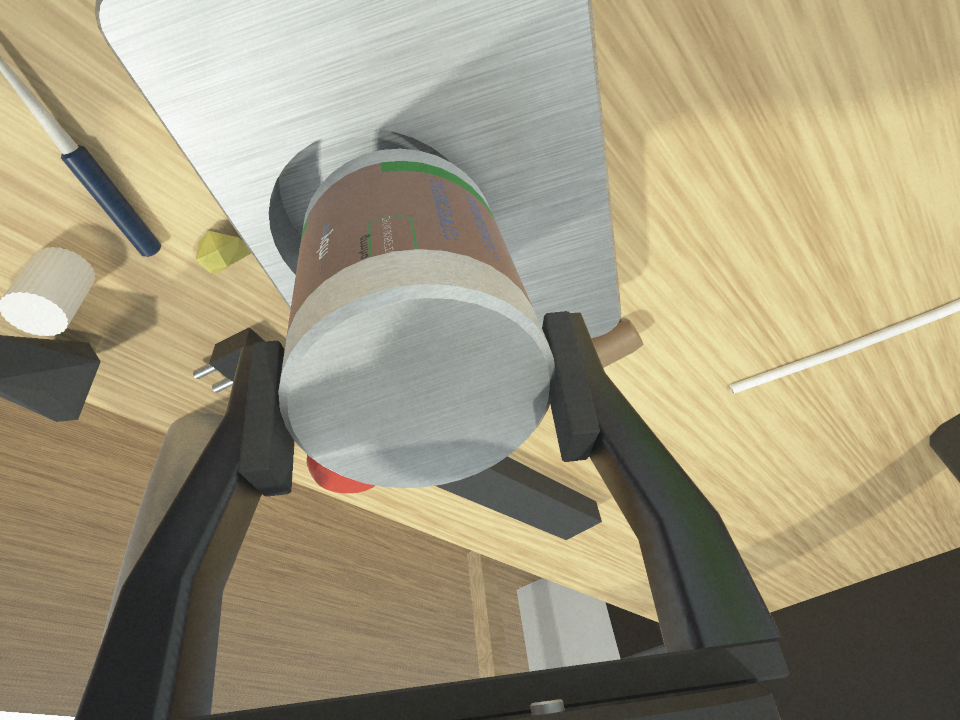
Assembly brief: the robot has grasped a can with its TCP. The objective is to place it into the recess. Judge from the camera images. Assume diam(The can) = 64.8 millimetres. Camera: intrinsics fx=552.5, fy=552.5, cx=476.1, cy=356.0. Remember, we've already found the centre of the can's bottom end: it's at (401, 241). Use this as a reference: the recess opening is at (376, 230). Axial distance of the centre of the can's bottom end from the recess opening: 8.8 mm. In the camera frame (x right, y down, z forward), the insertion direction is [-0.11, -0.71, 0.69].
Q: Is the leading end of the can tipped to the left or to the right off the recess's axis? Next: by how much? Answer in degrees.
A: 3° left
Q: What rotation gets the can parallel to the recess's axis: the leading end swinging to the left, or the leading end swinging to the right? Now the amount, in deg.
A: 3° right
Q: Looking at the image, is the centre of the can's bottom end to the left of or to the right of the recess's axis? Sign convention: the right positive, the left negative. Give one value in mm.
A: 8
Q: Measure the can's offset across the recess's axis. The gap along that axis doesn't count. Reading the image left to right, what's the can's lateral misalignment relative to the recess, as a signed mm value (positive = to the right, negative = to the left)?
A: +8 mm
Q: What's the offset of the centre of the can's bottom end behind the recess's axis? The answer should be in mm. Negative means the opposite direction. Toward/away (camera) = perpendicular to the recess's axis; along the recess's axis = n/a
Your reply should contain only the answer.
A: -2
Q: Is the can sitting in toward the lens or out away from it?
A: in
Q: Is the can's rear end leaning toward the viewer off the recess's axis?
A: yes
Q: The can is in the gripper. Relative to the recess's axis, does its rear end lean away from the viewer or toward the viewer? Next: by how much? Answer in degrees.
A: 6° toward
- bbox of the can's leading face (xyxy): [309, 153, 486, 313]
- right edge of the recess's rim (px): (477, 234)
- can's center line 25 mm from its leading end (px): (406, 279)
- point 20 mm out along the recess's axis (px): (375, 264)
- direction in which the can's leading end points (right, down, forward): [-0.17, -0.63, 0.75]
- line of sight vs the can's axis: 28°
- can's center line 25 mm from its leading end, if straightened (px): (402, 286)
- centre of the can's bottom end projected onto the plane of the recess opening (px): (400, 227)
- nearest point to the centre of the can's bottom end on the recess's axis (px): (376, 244)
